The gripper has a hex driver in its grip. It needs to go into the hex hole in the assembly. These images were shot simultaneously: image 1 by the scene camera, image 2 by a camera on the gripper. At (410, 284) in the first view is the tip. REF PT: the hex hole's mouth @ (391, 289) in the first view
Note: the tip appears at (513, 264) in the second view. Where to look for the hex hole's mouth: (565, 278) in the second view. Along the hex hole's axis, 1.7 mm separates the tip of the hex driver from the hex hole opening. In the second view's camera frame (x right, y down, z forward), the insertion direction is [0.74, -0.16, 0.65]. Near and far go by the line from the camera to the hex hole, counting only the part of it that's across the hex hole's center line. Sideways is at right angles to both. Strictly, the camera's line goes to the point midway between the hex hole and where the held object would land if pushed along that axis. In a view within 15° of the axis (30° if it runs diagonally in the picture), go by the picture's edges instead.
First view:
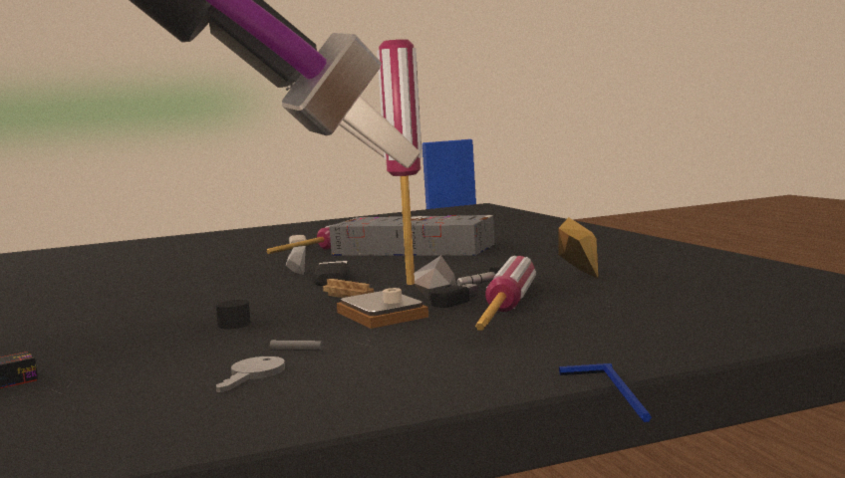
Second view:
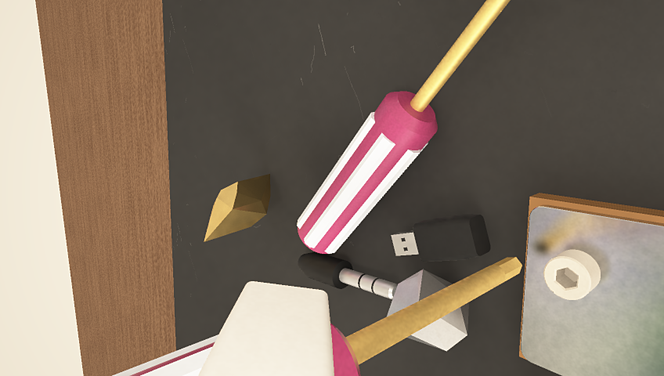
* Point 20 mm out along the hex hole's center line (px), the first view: (389, 257)
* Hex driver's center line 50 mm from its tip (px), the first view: (405, 204)
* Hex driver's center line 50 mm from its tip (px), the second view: (396, 327)
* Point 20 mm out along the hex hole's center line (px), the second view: (530, 304)
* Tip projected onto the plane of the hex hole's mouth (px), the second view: (516, 263)
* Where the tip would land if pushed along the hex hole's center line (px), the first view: (411, 286)

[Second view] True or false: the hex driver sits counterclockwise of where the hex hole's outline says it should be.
False.

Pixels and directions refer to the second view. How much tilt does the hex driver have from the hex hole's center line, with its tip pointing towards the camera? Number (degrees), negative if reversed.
-1.8

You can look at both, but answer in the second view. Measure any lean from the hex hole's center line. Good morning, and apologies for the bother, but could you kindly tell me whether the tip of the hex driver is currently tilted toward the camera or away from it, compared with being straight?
Away

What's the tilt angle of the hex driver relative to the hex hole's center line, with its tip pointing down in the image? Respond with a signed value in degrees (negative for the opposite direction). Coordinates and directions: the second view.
1.0

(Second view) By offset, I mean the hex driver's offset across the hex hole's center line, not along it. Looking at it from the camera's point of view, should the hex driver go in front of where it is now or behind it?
front

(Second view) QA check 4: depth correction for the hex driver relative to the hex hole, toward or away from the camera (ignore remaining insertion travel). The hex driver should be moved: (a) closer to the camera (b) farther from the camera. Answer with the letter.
a

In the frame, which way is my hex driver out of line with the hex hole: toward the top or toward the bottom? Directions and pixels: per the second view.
top
